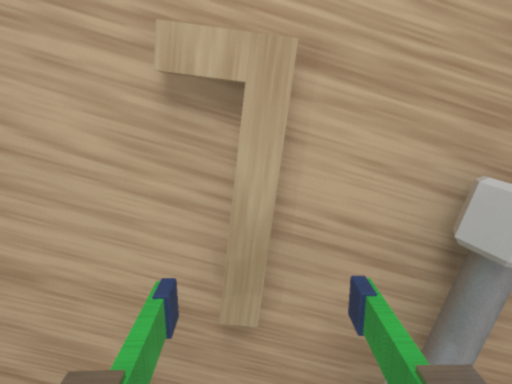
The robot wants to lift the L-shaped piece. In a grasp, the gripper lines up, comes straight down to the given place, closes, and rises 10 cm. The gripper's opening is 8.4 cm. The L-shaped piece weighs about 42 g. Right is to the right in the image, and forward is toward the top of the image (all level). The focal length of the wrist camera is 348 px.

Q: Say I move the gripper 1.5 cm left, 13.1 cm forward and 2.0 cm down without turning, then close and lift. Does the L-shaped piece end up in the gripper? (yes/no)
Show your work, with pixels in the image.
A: Open fingertips: (137, 13) and (323, 13)
Their height above the table: 1.1 cm
Way in: clear.
The fingers overlap it by 0.7 cm from their tips.
They meet a corner or a slope.
That's too steep for friction to hold.
Answer: no
